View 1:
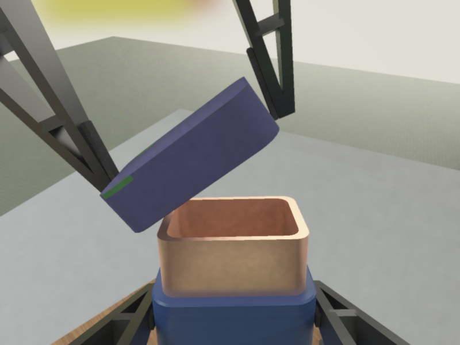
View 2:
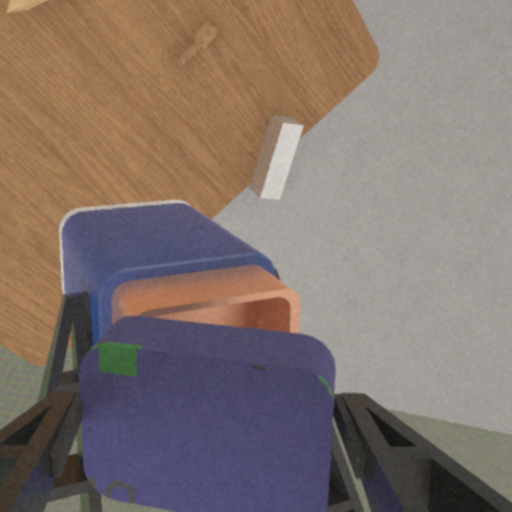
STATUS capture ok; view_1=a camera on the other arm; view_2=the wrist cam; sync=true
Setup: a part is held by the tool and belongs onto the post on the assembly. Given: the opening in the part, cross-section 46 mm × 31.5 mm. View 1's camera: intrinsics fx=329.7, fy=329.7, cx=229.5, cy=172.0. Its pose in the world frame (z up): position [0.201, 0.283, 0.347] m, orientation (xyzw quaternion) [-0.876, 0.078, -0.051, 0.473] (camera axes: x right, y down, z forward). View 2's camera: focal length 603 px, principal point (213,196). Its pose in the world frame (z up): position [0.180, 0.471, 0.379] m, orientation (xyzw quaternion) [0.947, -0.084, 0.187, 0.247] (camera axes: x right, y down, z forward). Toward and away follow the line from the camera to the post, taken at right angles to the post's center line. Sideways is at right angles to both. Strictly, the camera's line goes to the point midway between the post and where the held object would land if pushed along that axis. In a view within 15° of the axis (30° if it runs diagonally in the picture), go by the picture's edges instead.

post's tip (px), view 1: (232,215)
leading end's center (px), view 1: (206,168)
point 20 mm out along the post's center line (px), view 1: (231,156)
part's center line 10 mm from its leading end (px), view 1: (185,142)
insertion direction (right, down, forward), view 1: [0.02, 0.94, 0.33]
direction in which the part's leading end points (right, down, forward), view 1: [0.59, 0.76, 0.28]
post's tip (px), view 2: (219,355)
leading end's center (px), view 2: (216,399)
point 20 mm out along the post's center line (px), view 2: (255,397)
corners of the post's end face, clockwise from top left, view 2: (130,312), (300,286), (296,393), (133,429)
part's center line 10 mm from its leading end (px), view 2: (205,426)
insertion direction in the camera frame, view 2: [-0.38, -0.21, 0.90]
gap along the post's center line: 1.65 cm
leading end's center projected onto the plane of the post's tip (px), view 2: (190,363)
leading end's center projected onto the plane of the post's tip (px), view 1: (208,217)

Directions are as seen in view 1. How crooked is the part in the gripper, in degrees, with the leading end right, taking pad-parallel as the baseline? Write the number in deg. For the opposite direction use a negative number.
13.3

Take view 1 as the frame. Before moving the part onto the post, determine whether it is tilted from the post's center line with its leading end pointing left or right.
right

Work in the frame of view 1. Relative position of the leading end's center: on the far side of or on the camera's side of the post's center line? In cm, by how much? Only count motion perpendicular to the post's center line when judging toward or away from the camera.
0.03 cm to the camera's side

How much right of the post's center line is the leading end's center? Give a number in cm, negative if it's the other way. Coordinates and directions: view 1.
-0.77

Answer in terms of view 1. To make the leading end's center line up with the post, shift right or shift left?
right

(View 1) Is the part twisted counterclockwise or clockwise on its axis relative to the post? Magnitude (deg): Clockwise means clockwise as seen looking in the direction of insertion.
0.2° counterclockwise

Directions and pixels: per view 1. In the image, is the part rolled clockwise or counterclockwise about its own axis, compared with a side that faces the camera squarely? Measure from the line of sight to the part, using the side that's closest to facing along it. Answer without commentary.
clockwise

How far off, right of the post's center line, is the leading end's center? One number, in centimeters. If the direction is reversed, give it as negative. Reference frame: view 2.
-0.67

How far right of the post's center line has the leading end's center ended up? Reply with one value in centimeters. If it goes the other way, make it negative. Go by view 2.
-0.67
